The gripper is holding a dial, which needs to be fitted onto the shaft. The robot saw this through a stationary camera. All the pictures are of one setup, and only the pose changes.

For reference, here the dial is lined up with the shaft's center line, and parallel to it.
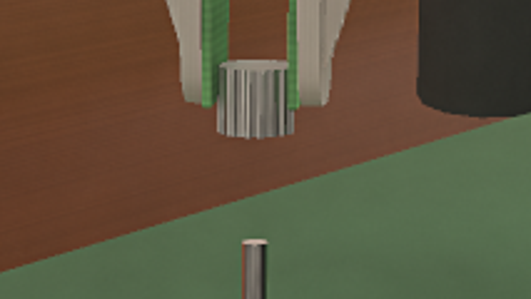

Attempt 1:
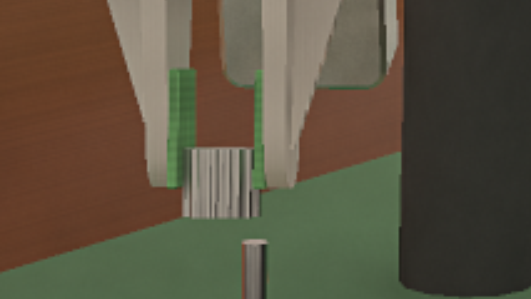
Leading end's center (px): (221, 216)
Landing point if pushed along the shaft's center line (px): (221, 247)
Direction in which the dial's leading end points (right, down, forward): [-0.01, 1.00, -0.04]
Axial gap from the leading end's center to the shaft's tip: 6.7 mm

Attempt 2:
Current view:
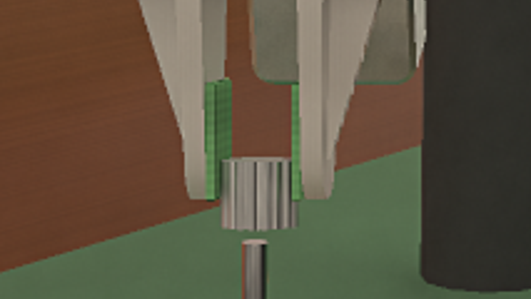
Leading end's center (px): (259, 226)
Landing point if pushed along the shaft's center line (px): (259, 243)
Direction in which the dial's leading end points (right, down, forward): [0.00, 1.00, -0.01]
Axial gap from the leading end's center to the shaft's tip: 3.7 mm

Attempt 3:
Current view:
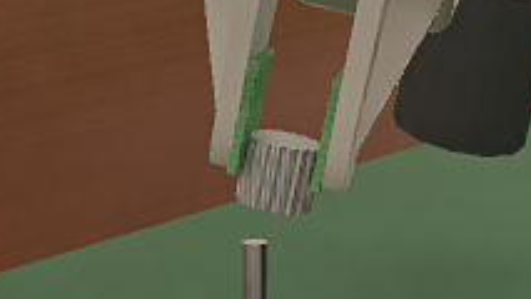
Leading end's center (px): (272, 203)
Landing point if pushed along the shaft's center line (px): (272, 241)
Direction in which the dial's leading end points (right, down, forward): [-0.22, 0.97, 0.11]
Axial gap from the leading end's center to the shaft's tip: 8.0 mm

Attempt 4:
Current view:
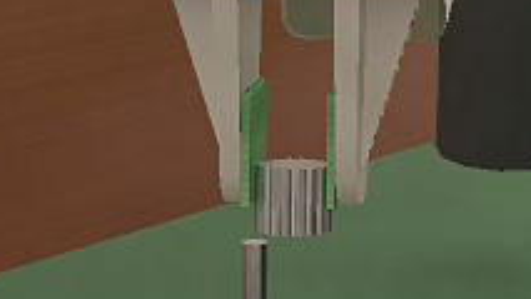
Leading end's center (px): (293, 229)
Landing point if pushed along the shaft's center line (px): (293, 239)
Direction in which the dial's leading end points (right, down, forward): [-0.02, 1.00, 0.07]
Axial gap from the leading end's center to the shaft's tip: 2.1 mm

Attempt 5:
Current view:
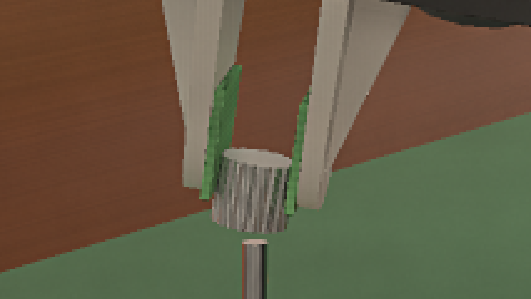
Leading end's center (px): (248, 222)
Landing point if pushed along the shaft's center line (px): (248, 242)
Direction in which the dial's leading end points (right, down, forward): [-0.18, 0.98, 0.12]
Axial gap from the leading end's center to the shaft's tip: 4.2 mm

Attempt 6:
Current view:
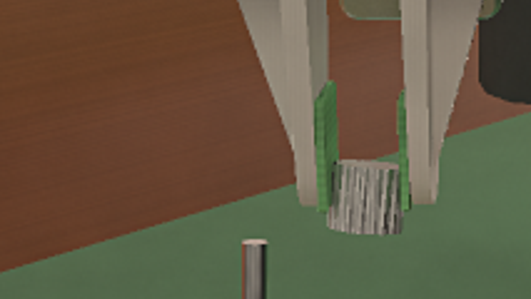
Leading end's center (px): (364, 229)
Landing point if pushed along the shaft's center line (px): (364, 234)
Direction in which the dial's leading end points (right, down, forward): [-0.09, 1.00, 0.02]
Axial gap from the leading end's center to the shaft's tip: 1.0 mm

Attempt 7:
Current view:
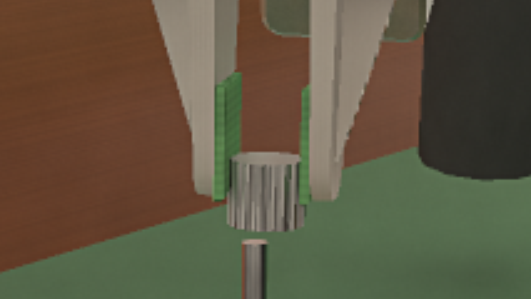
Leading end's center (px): (266, 224)
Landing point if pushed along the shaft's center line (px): (266, 241)
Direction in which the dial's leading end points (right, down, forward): [-0.05, 0.99, 0.10]
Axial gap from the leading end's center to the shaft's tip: 3.7 mm
